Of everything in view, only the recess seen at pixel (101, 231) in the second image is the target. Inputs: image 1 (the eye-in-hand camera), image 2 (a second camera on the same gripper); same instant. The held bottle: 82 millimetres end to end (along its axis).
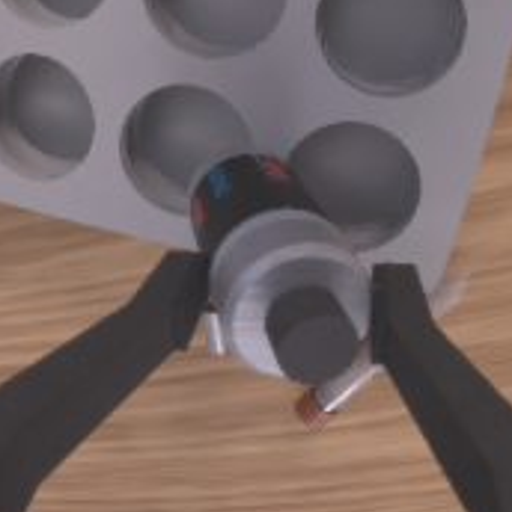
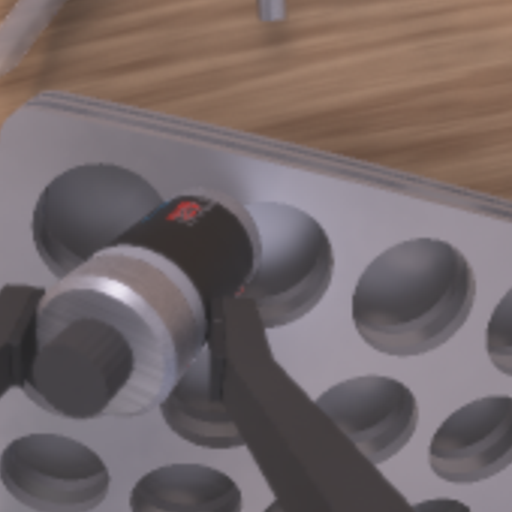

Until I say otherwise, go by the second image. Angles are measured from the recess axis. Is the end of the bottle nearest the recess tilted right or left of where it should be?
right
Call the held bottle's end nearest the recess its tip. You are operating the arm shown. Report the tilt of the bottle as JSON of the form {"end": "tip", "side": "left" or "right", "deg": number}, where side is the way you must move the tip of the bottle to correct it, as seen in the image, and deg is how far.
{"end": "tip", "side": "left", "deg": 19.7}
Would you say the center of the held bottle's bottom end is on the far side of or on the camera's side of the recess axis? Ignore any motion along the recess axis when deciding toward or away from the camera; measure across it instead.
camera's side
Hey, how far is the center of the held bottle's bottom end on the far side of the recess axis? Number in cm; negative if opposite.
-0.52
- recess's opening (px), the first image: (350, 189)
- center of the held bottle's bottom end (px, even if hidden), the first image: (241, 195)
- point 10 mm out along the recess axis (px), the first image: (350, 201)
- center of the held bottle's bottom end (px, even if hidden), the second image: (207, 240)
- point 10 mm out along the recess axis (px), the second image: (96, 243)
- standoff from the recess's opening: 0.63 cm
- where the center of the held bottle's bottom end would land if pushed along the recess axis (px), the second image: (207, 232)
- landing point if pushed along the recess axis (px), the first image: (245, 188)
